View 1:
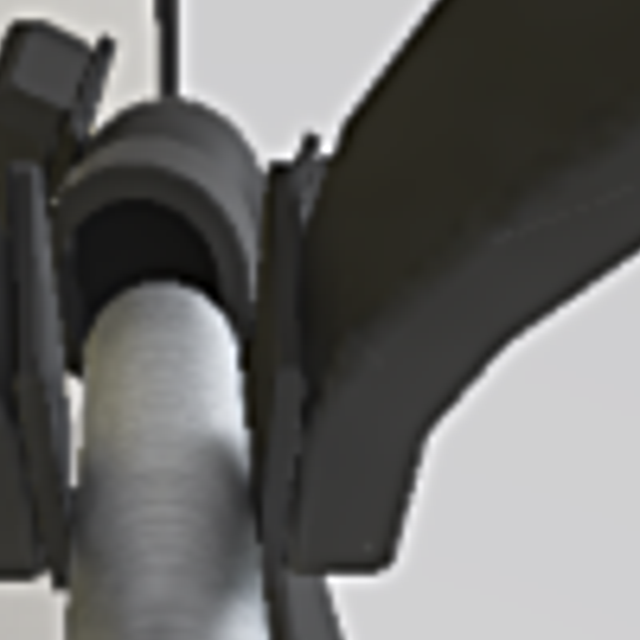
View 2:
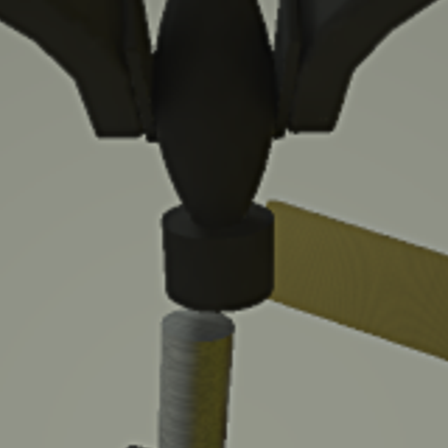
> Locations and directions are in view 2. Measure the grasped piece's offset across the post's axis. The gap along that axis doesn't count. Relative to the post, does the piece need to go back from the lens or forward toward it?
Forward toward the lens, 2.8 mm.
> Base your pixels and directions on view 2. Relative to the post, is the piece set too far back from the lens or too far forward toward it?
Too far back from the lens, 2.8 mm.
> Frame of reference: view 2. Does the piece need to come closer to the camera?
Yes.
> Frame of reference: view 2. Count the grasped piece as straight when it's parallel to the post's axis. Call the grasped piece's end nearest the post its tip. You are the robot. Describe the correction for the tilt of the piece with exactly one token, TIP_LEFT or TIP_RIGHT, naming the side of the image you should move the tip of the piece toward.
TIP_LEFT
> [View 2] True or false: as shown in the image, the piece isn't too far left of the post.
True
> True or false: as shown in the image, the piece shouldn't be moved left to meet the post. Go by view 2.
False
